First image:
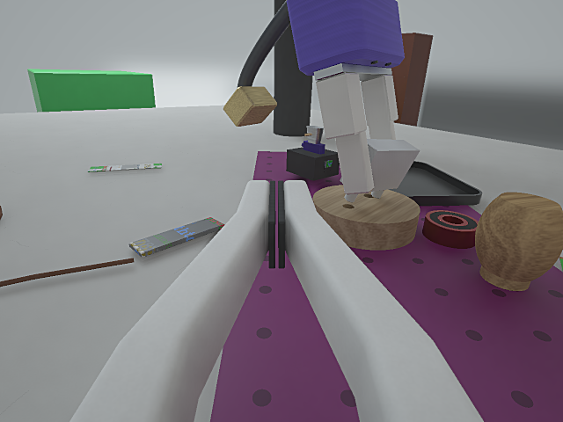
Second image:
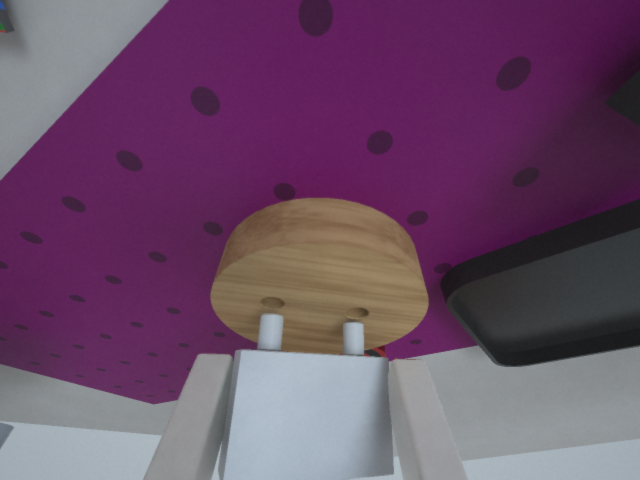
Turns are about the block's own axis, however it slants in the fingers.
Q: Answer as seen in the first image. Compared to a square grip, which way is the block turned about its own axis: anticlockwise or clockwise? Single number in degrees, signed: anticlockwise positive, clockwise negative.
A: -20
